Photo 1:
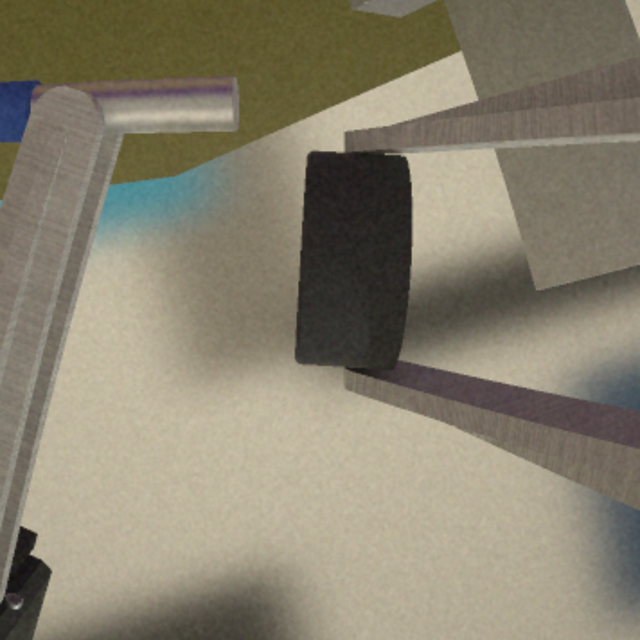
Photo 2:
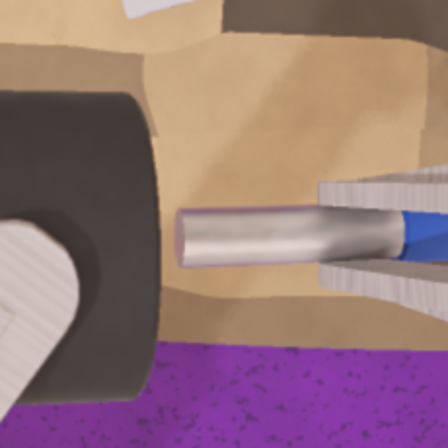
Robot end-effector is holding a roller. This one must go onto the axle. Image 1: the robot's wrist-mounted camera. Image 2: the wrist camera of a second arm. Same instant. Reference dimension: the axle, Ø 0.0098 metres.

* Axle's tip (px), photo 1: [235, 103]
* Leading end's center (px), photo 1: [301, 257]
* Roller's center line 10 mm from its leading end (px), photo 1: [356, 260]
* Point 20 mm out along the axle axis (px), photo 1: [347, 101]
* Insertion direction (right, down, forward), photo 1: [-0.99, 0.01, 0.13]
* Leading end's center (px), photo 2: [129, 246]
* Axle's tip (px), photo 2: [179, 237]
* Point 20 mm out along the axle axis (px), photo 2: [54, 241]
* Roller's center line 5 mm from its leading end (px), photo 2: [90, 246]
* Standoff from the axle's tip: 11.4 mm
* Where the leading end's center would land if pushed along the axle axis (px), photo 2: [217, 243]
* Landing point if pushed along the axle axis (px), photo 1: [239, 257]

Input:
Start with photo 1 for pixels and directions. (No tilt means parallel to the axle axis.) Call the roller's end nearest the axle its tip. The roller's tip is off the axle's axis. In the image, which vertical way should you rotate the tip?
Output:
Down

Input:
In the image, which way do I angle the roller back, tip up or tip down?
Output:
Tip down

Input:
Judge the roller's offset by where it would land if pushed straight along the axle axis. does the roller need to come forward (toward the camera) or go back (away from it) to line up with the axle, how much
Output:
forward, 2.7 mm

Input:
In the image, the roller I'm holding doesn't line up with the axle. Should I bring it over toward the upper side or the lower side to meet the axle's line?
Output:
upper

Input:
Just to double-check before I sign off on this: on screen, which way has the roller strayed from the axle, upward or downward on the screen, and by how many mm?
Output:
Downward, 27.8 mm

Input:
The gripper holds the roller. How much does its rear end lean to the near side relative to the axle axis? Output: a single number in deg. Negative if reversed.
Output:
-1
